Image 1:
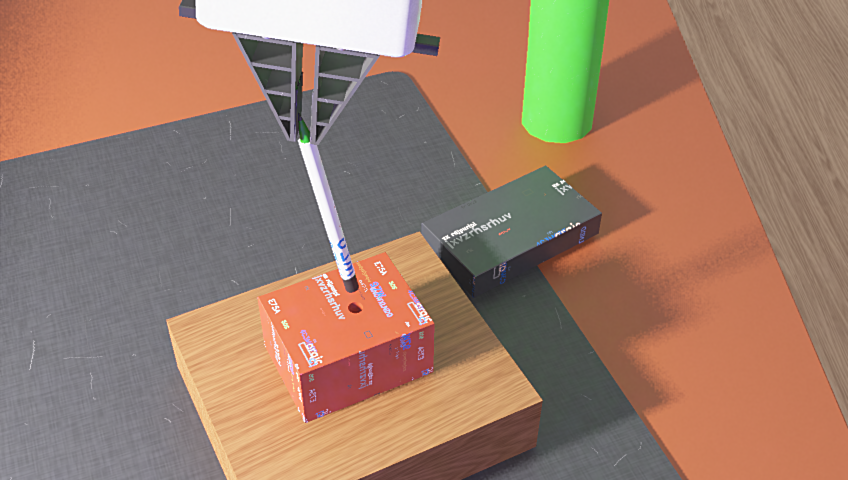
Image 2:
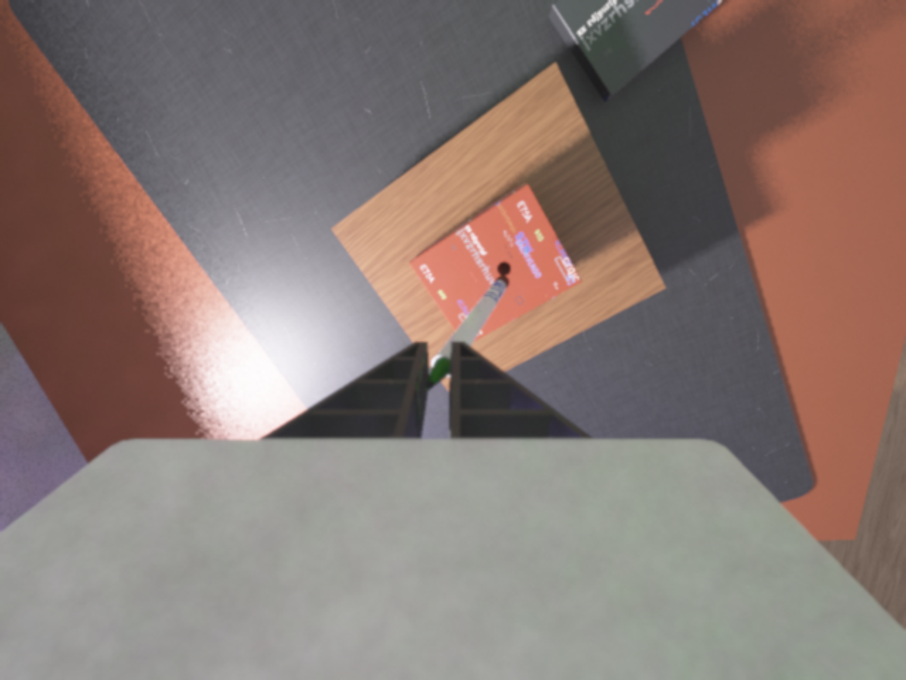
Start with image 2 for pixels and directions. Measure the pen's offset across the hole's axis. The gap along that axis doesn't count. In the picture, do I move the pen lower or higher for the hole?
Move it higher in the picture.
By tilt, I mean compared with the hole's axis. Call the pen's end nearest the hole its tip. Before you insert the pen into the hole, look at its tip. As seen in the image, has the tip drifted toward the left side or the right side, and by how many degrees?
The right side, 10 degrees
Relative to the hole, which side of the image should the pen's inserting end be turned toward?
Left
